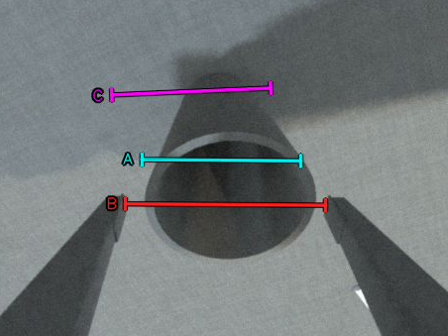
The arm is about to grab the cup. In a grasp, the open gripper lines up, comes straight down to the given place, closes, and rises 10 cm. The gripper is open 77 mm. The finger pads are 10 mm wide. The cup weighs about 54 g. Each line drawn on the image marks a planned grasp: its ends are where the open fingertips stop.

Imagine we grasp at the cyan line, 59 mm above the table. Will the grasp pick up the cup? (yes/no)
yes
